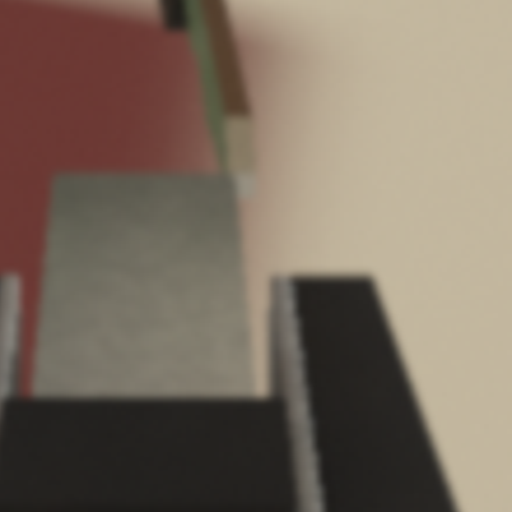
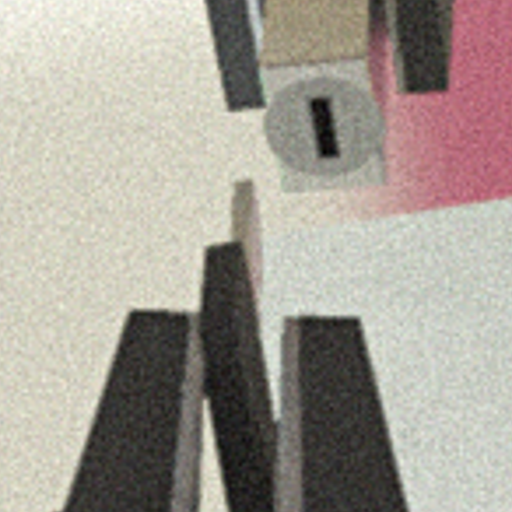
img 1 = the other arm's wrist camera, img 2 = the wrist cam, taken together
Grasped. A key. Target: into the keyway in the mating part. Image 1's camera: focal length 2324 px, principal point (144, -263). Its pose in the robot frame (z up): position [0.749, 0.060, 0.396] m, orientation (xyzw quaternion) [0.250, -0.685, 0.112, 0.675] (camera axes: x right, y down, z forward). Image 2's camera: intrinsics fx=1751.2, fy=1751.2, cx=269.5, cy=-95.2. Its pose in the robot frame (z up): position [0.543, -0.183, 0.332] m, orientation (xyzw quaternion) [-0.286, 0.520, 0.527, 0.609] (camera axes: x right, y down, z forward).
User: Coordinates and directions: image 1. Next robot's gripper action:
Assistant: Tilt the key's back end 5.0 degrees right and 16.7 degrees farther from the camera, pivoting on its tip. Move the key 8 mm left and 1 mm farther from the camera. Then slide it straight in.

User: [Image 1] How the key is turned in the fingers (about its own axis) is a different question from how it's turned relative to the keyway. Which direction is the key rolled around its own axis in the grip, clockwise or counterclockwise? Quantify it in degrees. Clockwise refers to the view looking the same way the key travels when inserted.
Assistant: 11.4 degrees counterclockwise
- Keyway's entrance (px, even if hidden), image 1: (144, 297)
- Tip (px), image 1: (241, 185)
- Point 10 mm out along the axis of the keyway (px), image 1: (144, 237)
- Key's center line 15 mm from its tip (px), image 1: (216, 69)
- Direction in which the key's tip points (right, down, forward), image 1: [0.10, 0.48, -0.87]
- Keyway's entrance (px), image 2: (324, 127)
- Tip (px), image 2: (249, 206)
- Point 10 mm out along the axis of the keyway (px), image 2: (321, 180)
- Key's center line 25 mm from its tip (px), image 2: (246, 304)
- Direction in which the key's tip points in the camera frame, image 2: [0.00, -0.21, 0.98]
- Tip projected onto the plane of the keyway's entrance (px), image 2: (259, 121)
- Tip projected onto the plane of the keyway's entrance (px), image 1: (250, 274)
